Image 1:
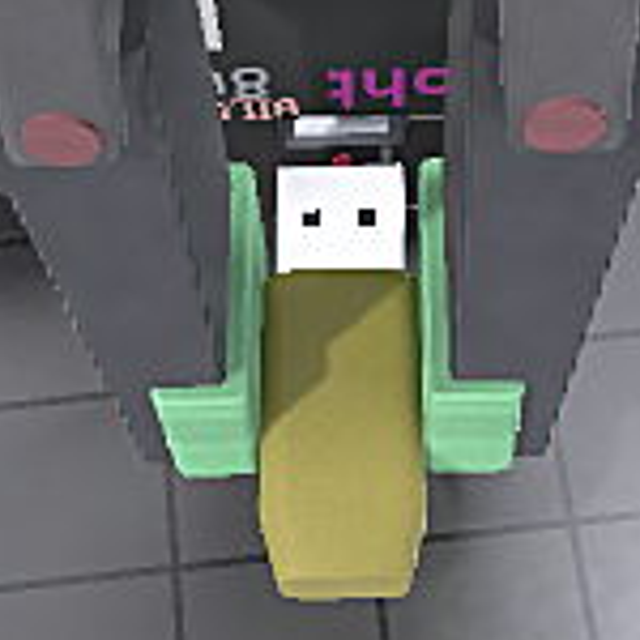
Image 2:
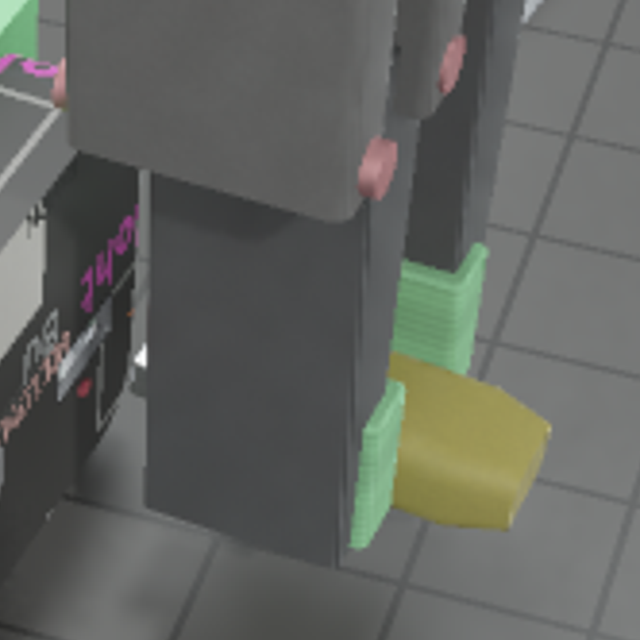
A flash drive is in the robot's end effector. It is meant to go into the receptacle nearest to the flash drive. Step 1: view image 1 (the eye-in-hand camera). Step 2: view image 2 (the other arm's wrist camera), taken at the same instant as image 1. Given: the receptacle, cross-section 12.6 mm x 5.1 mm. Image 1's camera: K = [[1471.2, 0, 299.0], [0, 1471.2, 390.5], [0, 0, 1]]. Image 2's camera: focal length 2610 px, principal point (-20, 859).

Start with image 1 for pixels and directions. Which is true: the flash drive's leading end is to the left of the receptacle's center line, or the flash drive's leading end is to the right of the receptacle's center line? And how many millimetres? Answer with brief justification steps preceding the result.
Tip at (339, 176), receptacle at (341, 131)
Gap along the axis ≈ 7.8 mm
Pushed straight in, it lands at (339, 109)
Its miss has a component of 1.7 px left
Scale that way ≈ 10.06 px/mm
Offset = 1.7 / 10.06 = 0.2 mm
=> Left, 0.2 mm

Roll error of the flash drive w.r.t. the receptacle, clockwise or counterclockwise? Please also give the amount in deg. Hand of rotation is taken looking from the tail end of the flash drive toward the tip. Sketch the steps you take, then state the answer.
Across its tip, its midline runs from (277, 178) to (402, 174)
Matched to the receptacle, that would run from (277, 178) to (402, 174)
So it's rolled about 0°
=> 0°

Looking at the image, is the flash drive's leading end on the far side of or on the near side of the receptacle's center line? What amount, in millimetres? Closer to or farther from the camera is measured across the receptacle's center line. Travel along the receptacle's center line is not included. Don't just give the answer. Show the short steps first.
Image 1: tip at (339, 176), receptacle at (341, 131)
Image 2: tip at (154, 342), receptacle at (84, 347)
Let g be the gap along the axis, d the offset away from image 1's camera, and s the offset to the right in image 1
s ≈ -0.2 mm
In image 1 it looks 4.3 mm out along the axis: 0.83 g + 0.56 d = 4.3
In image 2 it looks -2.7 mm across the axis (down is positive): 0.75 d - 0.67 s = -2.7
Solving: g = 7.7 mm, d = -3.8 mm
=> Near side, 3.8 mm

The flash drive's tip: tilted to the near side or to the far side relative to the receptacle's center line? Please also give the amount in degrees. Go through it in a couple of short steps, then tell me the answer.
Tip at (339, 176)
30 mm back along its center line: (342, 473)
If it were straight, that would be at (341, 468)
The difference has a component of 5.4 px to the far side
At about 4.06 px/mm, that's 5.4 / 4.06 = 1.3 mm
Its tail end leans asin(1.3 / 30) = 2° that way, so its tip points to the near side
=> Near side, 2°
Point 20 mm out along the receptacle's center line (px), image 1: (342, 308)
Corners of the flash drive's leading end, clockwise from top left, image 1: (275, 166), (402, 162), (402, 186), (279, 189)
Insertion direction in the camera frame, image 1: [0.01, -0.91, 0.41]
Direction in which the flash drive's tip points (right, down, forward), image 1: [0.00, -0.93, 0.37]
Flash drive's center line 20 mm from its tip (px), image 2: (336, 408)
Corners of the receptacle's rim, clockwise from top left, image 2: (110, 292), (109, 330), (57, 403), (58, 365)
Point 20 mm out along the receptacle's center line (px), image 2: (262, 406)
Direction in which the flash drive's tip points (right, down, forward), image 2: [-0.89, -0.38, 0.24]
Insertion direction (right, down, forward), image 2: [-0.89, -0.35, 0.28]
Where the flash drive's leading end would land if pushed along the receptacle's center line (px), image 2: (85, 319)
